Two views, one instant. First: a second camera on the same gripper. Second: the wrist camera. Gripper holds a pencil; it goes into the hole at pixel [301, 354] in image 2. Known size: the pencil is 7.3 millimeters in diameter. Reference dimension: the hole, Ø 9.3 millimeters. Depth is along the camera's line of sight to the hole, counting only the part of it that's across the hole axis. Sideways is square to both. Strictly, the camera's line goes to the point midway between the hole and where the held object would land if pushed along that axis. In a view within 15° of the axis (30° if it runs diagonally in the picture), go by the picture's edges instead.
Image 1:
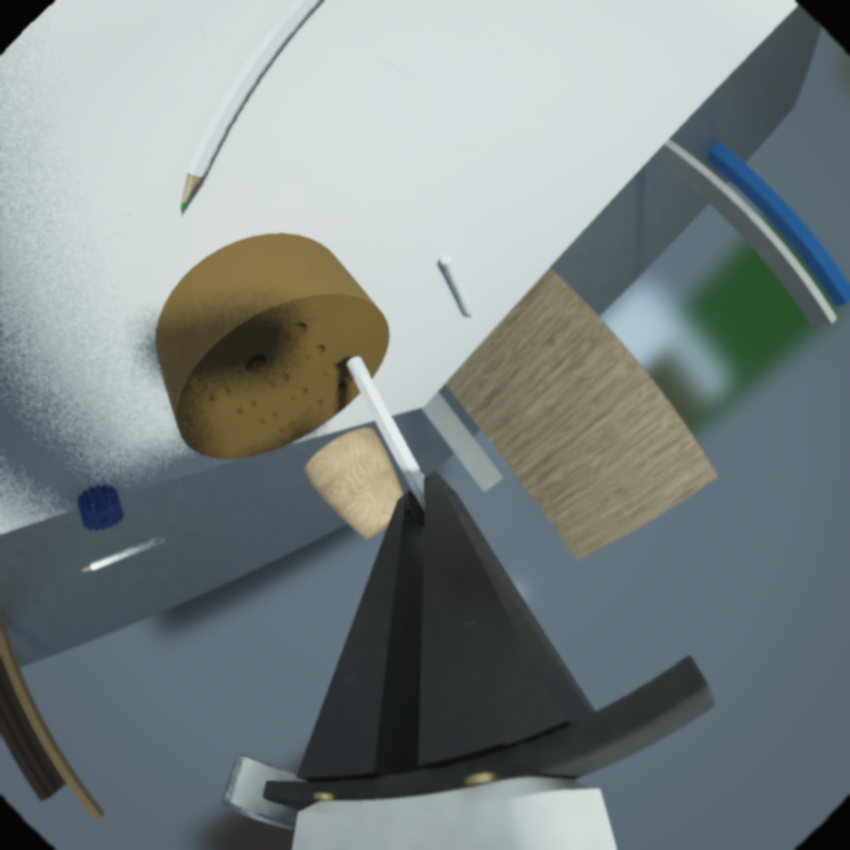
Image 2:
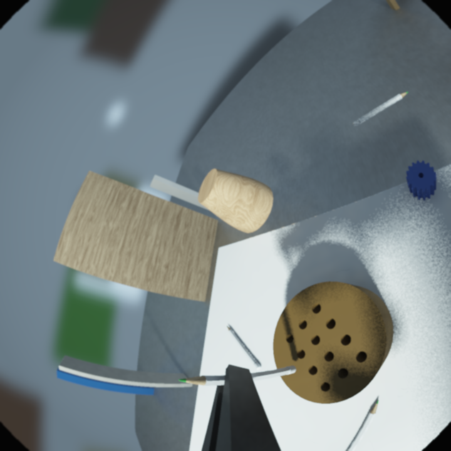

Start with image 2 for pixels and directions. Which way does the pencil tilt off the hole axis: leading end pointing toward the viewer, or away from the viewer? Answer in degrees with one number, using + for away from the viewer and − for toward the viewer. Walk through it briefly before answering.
Leading end at (293,369)
50 mm back along its center line: (254,376)
If it were straight, that would be at (250,381)
The difference has a component of 4.7 px toward the viewer
At about 0.94 px/mm, that's 4.7 / 0.94 = 5.0 mm
Its tail end leans asin(5.0 / 50) = 6° that way, so its leading end points away from the viewer
Answer: 6
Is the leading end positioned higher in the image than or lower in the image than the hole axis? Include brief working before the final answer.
Leading end at (293,369), hole at (301,354)
Gap along the axis ≈ 7.5 mm
Pushed straight in, it lands at (297,367)
Its miss has a component of 11.5 px toward the bottom of the picture
Scale that way ≈ 1.0 px/mm
Offset = 11.5 / 1.0 = 11.5 mm
Answer: lower
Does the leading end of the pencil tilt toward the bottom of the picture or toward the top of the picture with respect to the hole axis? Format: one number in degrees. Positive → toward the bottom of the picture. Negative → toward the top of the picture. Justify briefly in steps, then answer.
Leading end at (293,369)
50 mm back along its center line: (254,376)
If it were straight, that would be at (250,381)
The difference has a component of 4.1 px toward the top of the picture
At about 1.28 px/mm, that's 4.1 / 1.28 = 3.2 mm
Its tail end leans asin(3.2 / 50) = 4° that way, so its leading end points toward the bottom of the picture
Answer: 4
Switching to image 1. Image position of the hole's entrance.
(332,369)
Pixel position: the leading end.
(352,360)
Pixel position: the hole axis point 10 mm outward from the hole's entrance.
(341,384)
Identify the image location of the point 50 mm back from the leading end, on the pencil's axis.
(403,456)
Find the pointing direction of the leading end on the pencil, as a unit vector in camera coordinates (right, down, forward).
[-0.48, -0.85, 0.22]
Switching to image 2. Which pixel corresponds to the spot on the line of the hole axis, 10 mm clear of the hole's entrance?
(294,356)
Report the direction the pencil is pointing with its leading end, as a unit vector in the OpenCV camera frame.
[0.78, 0.42, 0.47]
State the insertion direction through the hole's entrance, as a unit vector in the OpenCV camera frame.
[0.83, 0.32, 0.46]
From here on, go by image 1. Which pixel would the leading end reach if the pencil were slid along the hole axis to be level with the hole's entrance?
(345,349)
